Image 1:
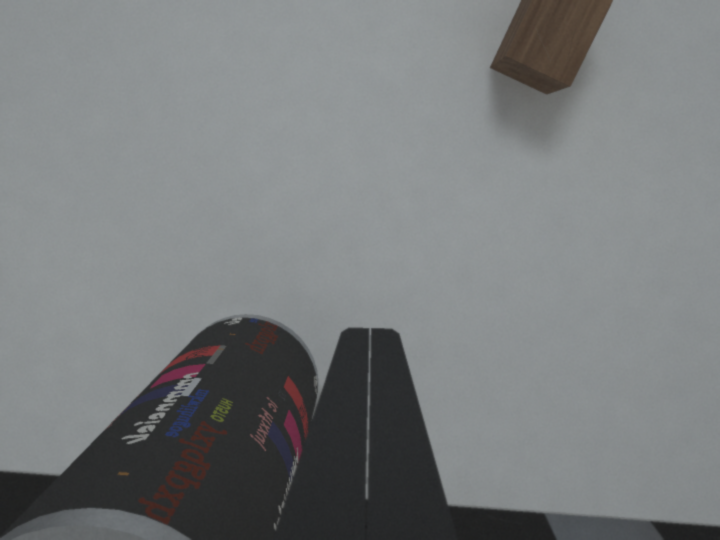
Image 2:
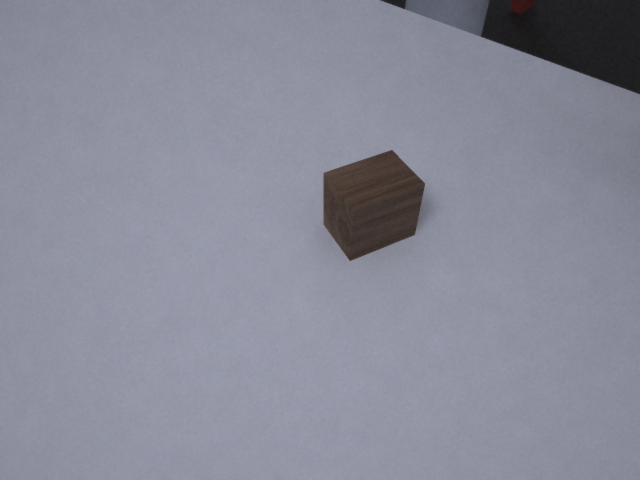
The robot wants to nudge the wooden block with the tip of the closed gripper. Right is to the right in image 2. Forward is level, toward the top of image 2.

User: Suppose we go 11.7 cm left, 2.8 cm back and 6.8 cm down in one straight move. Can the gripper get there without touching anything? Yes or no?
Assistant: Yes
